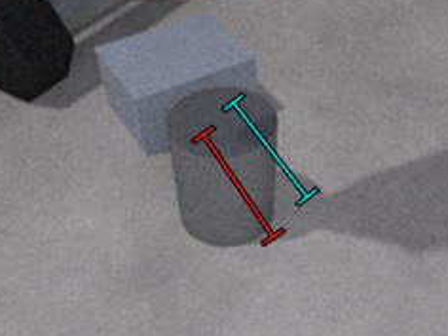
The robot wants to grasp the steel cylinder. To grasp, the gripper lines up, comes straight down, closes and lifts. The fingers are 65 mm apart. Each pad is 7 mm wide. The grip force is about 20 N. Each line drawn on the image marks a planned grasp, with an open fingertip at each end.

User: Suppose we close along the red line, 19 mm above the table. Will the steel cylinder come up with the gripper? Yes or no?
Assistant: Yes
